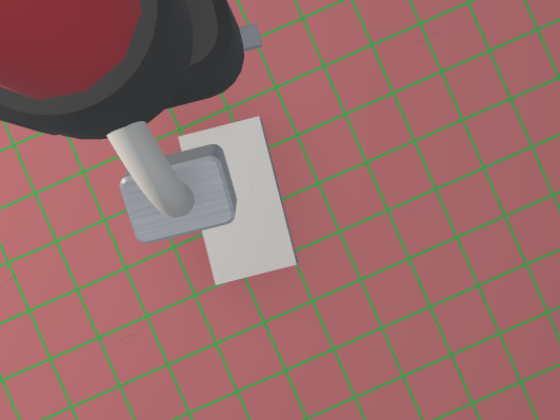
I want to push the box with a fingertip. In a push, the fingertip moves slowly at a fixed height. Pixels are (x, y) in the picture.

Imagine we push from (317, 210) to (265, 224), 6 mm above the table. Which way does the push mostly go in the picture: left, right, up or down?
left

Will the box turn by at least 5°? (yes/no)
yes
